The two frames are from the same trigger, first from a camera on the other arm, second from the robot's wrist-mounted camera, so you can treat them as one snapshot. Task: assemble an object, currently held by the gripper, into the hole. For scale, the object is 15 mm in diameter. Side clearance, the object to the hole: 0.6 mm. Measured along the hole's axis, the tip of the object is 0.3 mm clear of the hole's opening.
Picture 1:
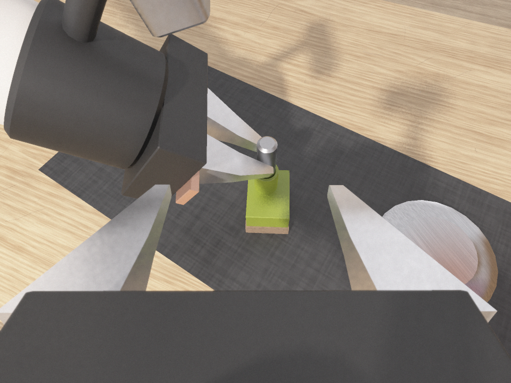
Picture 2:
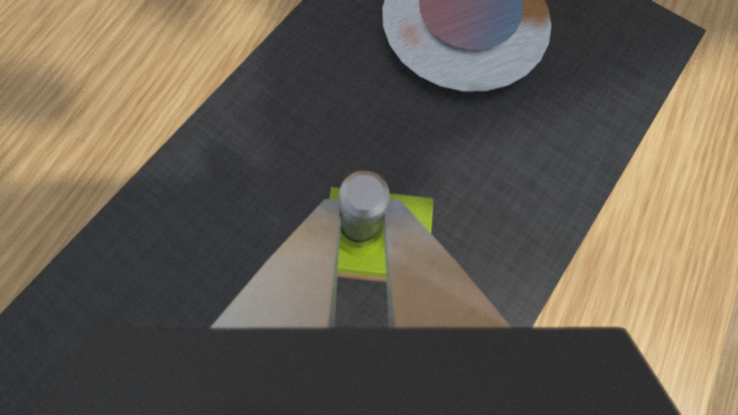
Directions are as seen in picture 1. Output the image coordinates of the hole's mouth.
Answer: (266, 170)
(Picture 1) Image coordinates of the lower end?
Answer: (266, 170)
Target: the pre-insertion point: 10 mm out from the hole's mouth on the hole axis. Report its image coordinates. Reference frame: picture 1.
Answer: (266, 163)
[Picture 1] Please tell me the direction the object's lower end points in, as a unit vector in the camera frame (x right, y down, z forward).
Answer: [0.01, 0.44, 0.90]
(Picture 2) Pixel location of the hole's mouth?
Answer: (359, 222)
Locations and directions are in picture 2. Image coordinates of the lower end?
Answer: (360, 222)
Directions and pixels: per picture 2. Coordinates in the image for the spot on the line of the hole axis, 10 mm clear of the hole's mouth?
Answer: (359, 216)
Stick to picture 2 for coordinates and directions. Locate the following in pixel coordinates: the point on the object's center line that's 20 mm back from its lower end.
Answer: (362, 209)
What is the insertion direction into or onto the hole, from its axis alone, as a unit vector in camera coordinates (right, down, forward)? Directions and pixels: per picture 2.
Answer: [-0.02, 0.26, 0.96]
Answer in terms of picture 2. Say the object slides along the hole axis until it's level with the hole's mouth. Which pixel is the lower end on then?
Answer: (360, 222)
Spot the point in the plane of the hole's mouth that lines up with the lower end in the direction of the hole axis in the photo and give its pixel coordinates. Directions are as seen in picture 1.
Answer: (266, 171)
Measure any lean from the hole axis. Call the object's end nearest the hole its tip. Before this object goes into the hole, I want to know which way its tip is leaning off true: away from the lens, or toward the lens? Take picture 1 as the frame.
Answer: Away from the lens
